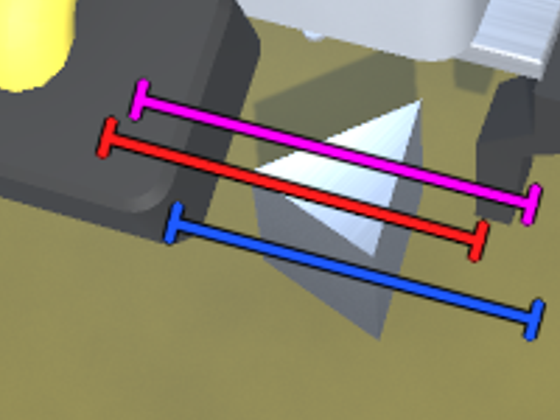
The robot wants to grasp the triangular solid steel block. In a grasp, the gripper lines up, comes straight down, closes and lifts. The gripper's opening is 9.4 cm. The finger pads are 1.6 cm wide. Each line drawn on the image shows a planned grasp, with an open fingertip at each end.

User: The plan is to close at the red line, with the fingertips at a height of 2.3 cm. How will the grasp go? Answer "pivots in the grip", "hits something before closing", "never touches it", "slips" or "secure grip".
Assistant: secure grip
